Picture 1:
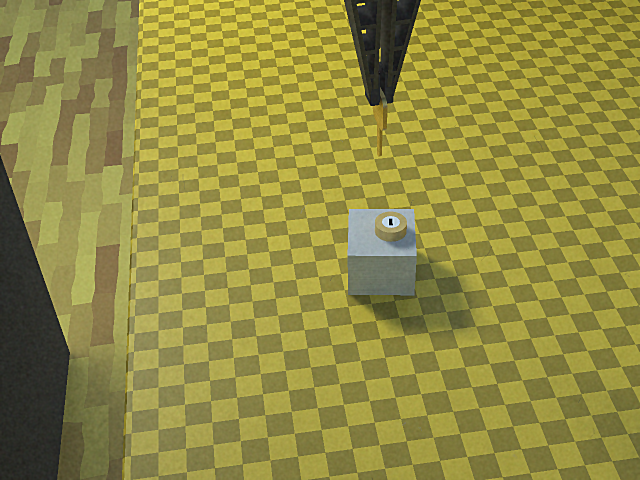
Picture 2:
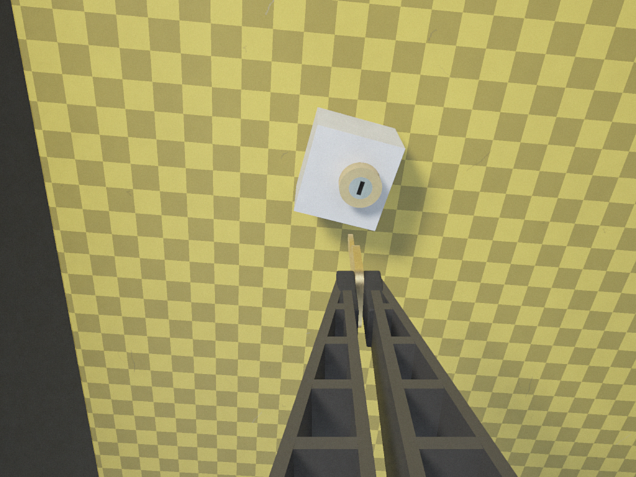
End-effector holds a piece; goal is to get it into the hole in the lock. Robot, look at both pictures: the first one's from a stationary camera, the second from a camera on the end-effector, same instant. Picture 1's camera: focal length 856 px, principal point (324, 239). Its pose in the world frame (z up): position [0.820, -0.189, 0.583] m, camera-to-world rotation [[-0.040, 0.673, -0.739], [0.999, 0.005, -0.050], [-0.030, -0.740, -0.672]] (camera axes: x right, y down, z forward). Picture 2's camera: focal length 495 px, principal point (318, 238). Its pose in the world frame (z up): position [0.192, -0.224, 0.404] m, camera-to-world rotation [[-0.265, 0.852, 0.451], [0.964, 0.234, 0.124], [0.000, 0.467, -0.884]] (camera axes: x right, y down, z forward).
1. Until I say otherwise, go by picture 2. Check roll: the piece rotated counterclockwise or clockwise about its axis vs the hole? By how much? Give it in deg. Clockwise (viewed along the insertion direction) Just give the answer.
15 degrees counterclockwise
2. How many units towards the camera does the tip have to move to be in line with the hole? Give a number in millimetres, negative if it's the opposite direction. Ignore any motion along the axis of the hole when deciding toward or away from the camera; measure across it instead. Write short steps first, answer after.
Picture 2: tip at (350, 236), hole at (360, 188)
Picture 1: tip at (379, 155), hole at (390, 221)
Let g be the gap along the axis, d the offset away from picture 2's camera, and s the offset to the right in picture 2
s ≈ -9.7 mm
In picture 2 it looks 21.8 mm out along the axis: 0.38 g + 0.92 d + 0.04 s = 21.8
In picture 1 it looks 50.3 mm out along the axis: 0.75 g - 0.58 d + 0.31 s = 50.3
Solving: g = 68.0 mm, d = -4.0 mm
=> -4.0
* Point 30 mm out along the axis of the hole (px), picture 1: (391, 193)
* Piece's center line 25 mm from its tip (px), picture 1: (379, 128)
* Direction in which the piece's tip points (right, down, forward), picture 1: [0.03, 0.74, 0.67]
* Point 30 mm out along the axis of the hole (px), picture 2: (364, 208)
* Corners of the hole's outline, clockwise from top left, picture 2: (360, 180), (365, 182), (360, 195), (356, 194)
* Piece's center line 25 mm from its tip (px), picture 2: (353, 262)
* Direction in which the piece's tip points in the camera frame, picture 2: [0.00, -0.47, 0.88]
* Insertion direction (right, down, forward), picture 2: [0.00, -0.47, 0.88]
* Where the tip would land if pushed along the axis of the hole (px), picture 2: (343, 184)
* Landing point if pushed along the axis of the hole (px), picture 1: (377, 222)
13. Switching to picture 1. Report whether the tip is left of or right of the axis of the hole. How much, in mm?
10.5 mm left
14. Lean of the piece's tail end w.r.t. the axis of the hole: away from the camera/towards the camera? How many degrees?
0 degrees
